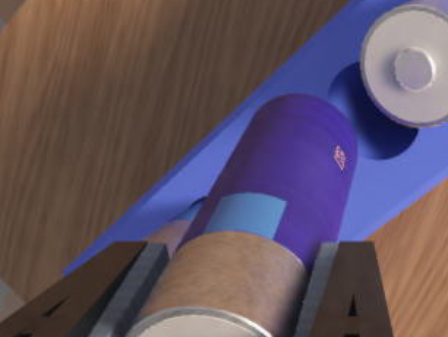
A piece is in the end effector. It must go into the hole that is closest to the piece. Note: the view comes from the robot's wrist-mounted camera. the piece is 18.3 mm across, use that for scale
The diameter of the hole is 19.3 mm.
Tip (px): [302, 147]
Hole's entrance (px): [373, 111]
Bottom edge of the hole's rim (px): [375, 160]
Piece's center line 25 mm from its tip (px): [275, 213]
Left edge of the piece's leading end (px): [247, 148]
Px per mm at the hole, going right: 4.9
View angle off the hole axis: 24 degrees
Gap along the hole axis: 29.0 mm

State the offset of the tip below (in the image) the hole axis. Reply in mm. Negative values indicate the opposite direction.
-1.0

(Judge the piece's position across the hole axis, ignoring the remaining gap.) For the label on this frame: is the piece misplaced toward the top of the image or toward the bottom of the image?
Top

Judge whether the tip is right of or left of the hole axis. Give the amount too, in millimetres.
2.1 mm left

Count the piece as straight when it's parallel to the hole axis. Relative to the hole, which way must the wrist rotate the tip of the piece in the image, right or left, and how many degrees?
Right, 14 degrees

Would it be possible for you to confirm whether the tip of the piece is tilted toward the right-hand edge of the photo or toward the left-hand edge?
It is tilted toward the left-hand edge.

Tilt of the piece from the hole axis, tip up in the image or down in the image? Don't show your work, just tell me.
Up

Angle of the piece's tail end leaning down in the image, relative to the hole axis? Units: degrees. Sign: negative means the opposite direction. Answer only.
5
